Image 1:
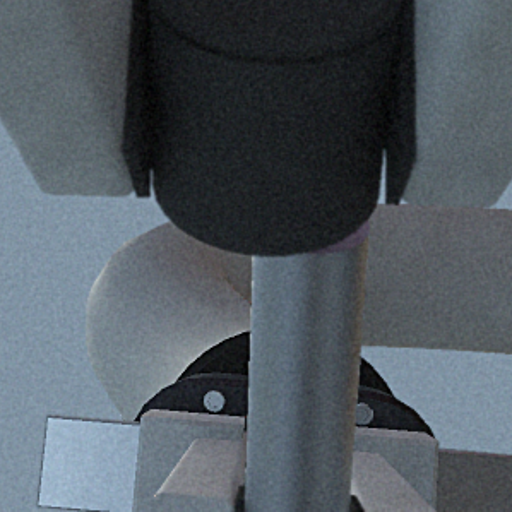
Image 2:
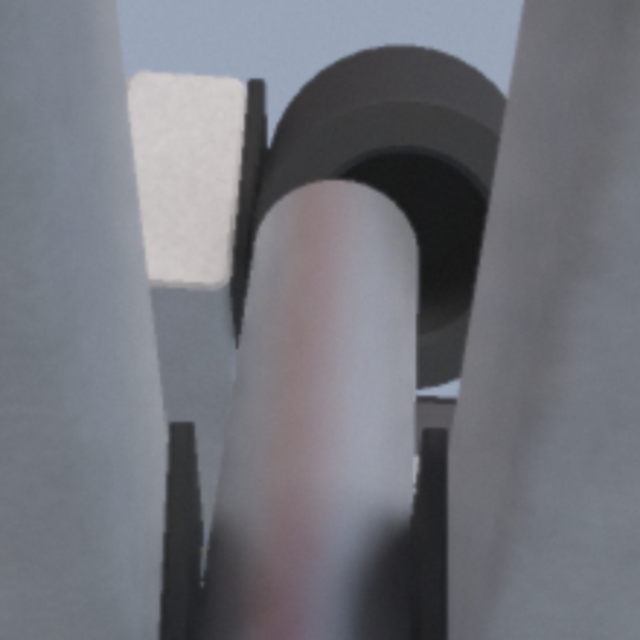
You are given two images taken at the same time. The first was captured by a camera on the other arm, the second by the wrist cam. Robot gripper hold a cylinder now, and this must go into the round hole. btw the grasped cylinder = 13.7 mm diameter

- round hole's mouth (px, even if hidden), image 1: x=266, y=182
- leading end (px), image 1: x=312, y=224
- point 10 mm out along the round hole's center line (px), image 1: x=262, y=247
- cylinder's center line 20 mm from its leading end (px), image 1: x=304, y=364
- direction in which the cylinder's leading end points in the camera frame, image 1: [0.03, -0.91, -0.41]
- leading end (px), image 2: x=335, y=256
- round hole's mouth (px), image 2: x=401, y=248
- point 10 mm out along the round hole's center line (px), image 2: x=403, y=278
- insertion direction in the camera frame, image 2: [0.04, -0.40, 0.91]
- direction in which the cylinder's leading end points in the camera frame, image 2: [0.06, -0.57, 0.82]
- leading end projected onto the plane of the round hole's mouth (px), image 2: x=336, y=237
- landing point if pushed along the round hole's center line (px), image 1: x=315, y=181

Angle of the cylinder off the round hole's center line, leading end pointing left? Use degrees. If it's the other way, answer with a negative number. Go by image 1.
1

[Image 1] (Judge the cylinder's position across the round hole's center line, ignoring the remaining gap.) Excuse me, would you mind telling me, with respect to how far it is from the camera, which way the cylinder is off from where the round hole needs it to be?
Too far from the camera

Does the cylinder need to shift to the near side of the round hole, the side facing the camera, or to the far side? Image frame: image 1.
near

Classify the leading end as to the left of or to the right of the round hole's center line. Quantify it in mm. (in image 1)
5.6 mm right

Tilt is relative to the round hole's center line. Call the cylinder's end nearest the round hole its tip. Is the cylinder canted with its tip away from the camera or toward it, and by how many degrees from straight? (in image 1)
Tip away from the camera, 11°

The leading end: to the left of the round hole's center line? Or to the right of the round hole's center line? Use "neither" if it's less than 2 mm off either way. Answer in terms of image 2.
left
